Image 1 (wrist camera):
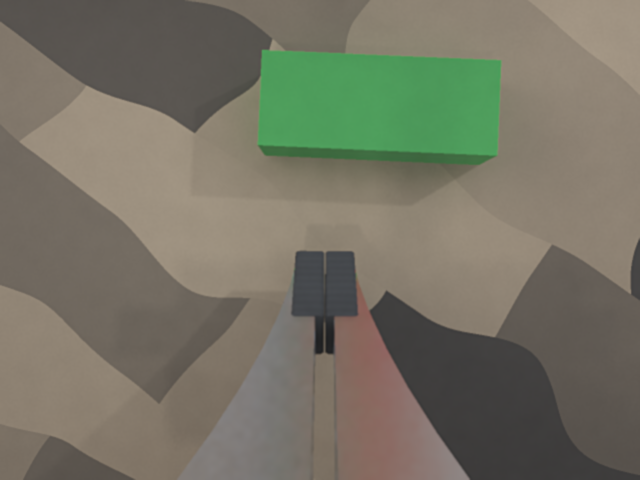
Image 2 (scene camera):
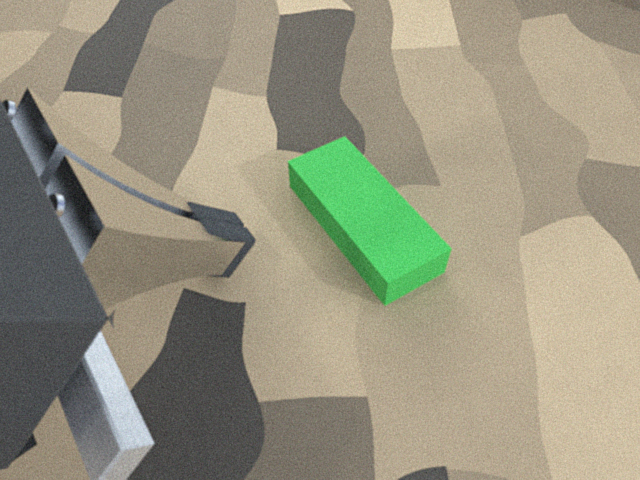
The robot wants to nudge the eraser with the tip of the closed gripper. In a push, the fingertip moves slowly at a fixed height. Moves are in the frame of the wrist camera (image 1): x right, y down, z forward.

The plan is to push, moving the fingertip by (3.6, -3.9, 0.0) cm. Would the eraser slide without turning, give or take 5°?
No.
